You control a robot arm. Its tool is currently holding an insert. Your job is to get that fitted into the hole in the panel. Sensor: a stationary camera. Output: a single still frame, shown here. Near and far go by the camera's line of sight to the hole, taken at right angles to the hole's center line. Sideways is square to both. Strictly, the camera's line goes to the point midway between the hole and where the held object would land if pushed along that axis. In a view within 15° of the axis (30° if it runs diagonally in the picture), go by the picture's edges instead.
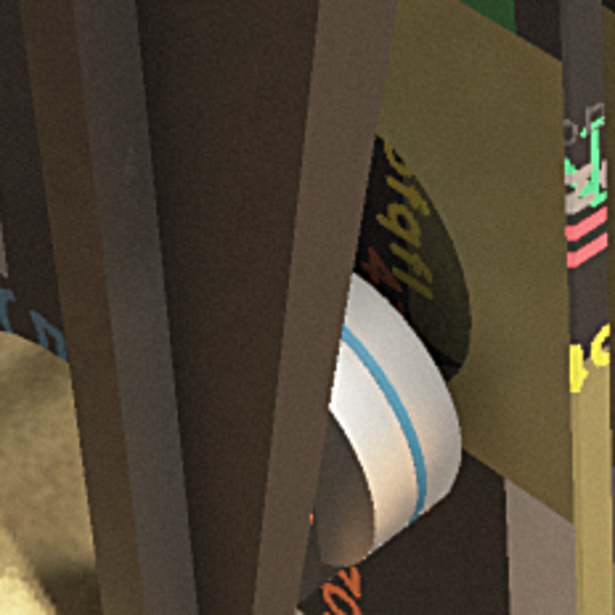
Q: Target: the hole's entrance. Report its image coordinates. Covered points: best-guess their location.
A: (356, 241)
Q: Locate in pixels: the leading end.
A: (363, 373)
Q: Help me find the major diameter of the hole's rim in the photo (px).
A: 334
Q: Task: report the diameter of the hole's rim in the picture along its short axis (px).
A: 165
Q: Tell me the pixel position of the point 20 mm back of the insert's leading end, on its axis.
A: (170, 515)
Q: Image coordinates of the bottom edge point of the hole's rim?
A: (445, 383)
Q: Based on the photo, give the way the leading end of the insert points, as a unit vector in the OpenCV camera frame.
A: [0.71, -0.48, 0.52]
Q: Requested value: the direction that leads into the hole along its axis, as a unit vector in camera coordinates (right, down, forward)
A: [0.73, -0.43, 0.54]
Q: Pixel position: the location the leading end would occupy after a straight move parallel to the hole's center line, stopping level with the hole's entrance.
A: (400, 349)
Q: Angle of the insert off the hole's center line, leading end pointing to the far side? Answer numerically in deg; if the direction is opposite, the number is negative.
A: -2
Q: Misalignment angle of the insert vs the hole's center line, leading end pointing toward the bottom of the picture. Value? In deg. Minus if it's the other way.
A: -3
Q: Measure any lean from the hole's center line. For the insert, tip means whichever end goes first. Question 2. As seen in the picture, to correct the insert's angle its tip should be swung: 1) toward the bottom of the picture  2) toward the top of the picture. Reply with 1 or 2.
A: 1
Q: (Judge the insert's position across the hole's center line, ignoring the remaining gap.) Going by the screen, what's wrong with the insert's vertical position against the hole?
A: It's low
